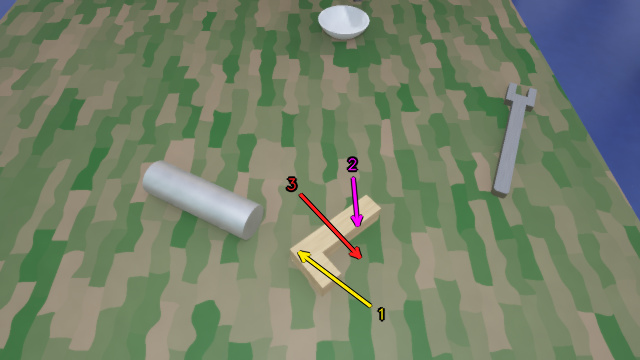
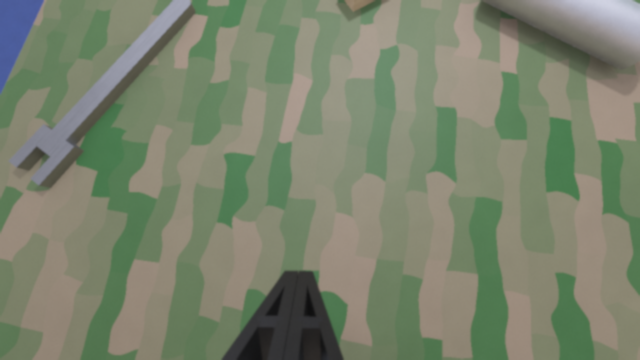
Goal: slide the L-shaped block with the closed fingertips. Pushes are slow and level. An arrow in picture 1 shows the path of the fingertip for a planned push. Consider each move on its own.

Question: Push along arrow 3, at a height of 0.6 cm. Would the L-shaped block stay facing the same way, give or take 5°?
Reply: No.

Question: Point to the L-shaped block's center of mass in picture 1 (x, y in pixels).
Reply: (333, 241)

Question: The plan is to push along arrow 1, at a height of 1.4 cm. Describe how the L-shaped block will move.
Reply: It slides, and turns clockwise by about 40° (seen from above).
